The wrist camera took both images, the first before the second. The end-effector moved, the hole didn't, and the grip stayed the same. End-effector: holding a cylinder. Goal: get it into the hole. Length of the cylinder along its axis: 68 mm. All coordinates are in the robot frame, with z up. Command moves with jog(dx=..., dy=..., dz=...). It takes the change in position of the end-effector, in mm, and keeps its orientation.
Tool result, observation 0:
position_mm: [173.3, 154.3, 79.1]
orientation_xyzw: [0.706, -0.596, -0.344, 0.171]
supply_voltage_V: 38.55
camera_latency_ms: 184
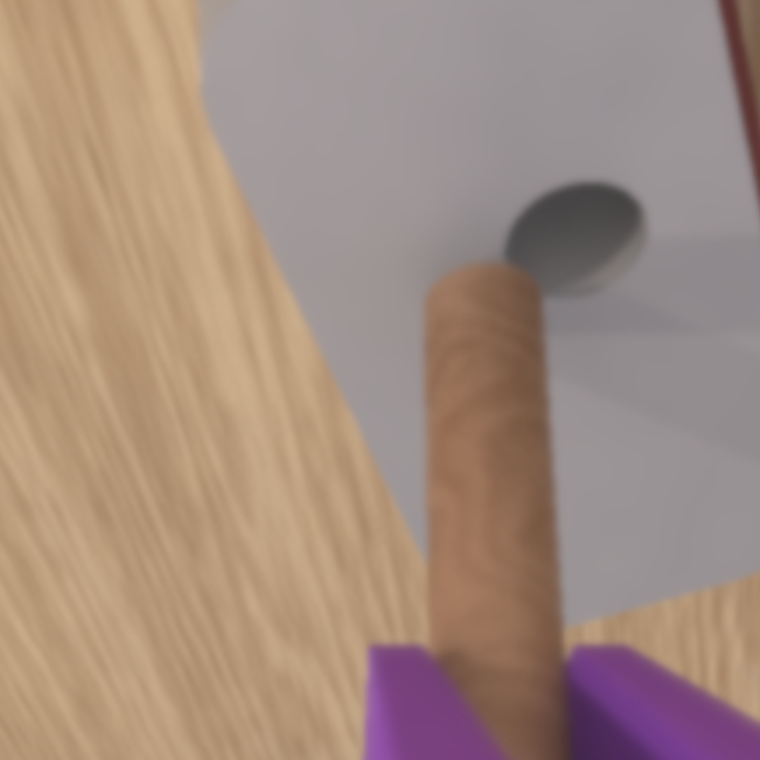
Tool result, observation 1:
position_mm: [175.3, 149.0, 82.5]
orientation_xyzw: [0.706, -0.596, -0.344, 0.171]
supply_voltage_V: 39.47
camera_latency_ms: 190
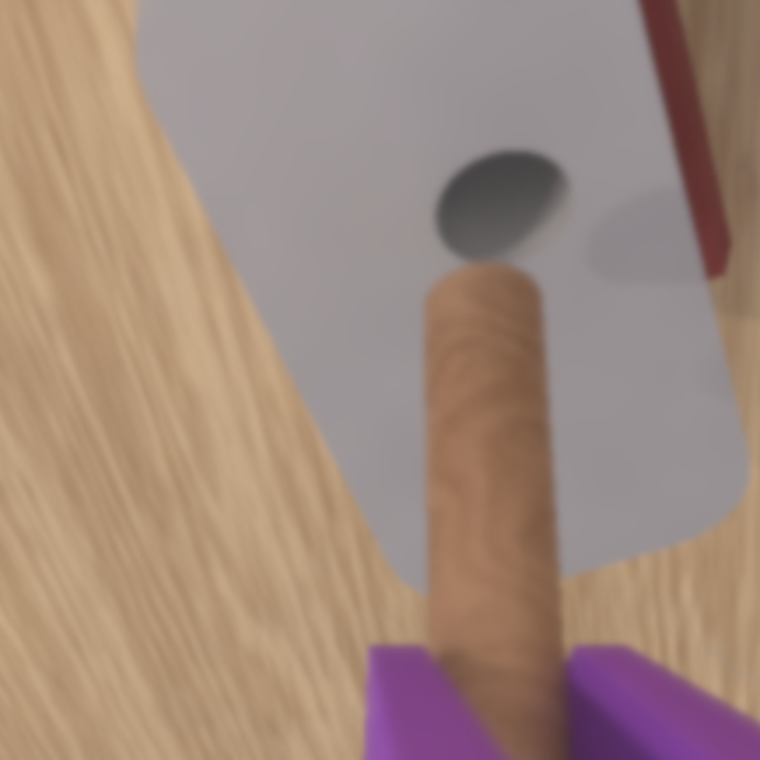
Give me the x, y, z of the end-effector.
[175.3, 149.0, 82.5]

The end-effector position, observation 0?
[173.3, 154.3, 79.1]
